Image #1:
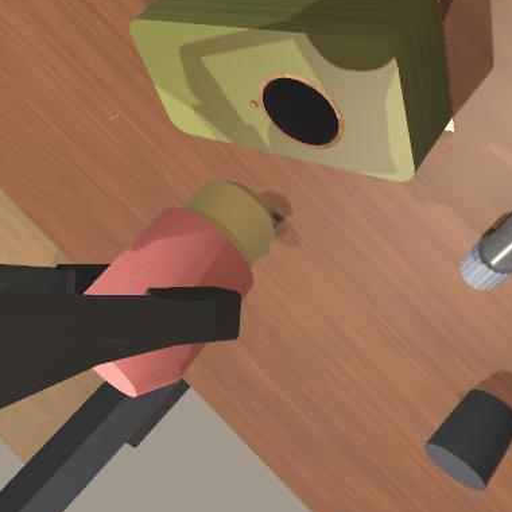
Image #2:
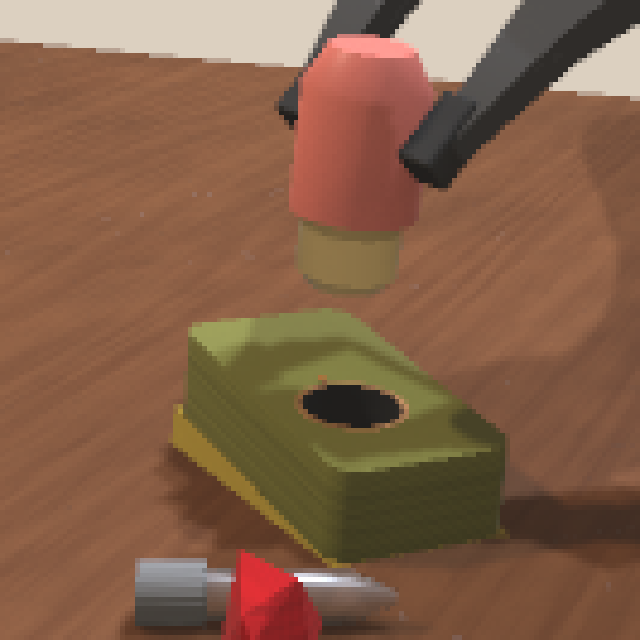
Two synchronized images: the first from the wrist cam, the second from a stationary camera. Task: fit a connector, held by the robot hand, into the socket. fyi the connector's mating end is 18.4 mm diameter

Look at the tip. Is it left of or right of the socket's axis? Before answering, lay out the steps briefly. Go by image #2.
Tip at (344, 284), socket at (352, 405)
Gap along the axis ≈ 24.5 mm
Pushed straight in, it lands at (333, 410)
Its miss has a component of 18.6 px left
Scale that way ≈ 5.47 px/mm
Offset = 18.6 / 5.47 = 3.4 mm
Answer: Left
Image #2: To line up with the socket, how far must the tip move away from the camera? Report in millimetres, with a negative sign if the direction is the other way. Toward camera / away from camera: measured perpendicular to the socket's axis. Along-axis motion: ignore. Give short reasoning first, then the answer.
Image #2: tip at (344, 284), socket at (352, 405)
Image #1: tip at (244, 204), socket at (299, 112)
Let g be the gap along the axis, d the offset away from image #2's camera, and s the offset to the right in image #2
s ≈ -3.4 mm
In image #2 it looks 21.3 mm out along the axis: 0.91 g + 0.41 d = 21.3
In image #1 it looks 3.2 mm across the axis (right is positive): -0.98 d - 0.19 s = 3.2
Solving: g = 24.6 mm, d = -2.6 mm
Answer: +2.6
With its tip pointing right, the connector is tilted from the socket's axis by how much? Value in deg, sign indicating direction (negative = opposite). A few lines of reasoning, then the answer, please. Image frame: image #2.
Tip at (344, 284)
30 mm back along its center line: (363, 123)
If it were straight, that would be at (358, 124)
The difference has a component of 5.2 px right
At about 5.71 px/mm, that's 5.2 / 5.71 = 0.9 mm
Its tail end leans asin(0.9 / 30) = 2° that way, so its tip points left
Answer: -2
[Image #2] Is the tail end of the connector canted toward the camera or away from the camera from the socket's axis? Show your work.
If it were straight, the connector would be seen about 69° from end-on
It's seen about 71° from end-on
Its tail end leans 71 - 69 = 2° away from the camera, so its tip points toward the camera
Answer: Away
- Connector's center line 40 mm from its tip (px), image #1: (118, 351)
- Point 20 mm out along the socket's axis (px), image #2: (361, 304)
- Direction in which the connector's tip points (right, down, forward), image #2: [-0.12, 0.96, 0.25]
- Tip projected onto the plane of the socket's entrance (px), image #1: (305, 127)
